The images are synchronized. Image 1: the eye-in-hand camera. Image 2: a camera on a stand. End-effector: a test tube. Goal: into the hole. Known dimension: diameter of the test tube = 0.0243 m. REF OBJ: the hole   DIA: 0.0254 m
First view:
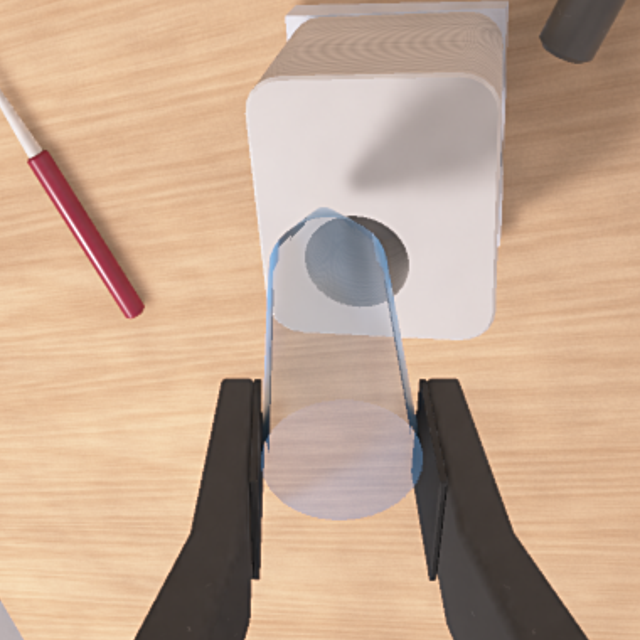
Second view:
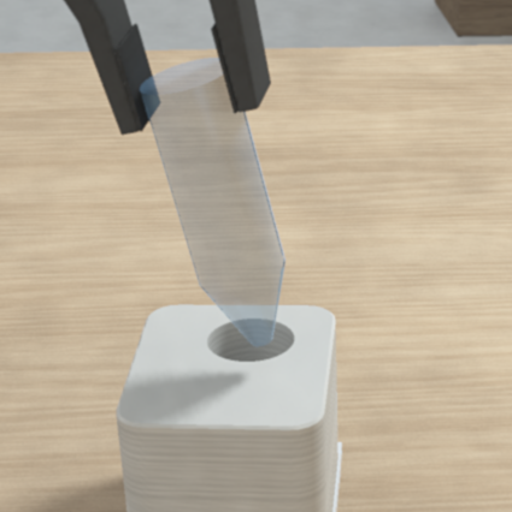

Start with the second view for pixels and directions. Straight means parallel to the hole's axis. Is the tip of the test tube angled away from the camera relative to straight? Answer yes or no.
no

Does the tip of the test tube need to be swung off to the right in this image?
No.

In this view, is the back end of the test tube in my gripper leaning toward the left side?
Yes

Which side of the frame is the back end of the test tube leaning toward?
Left

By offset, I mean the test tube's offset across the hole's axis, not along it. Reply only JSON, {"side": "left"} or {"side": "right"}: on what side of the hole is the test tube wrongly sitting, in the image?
{"side": "right"}

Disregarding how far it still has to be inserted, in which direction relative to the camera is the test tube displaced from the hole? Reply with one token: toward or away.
toward

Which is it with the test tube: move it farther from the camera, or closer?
Move it farther from the camera, 16.9 mm.

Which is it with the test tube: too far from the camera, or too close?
Too close to the camera, 16.9 mm.
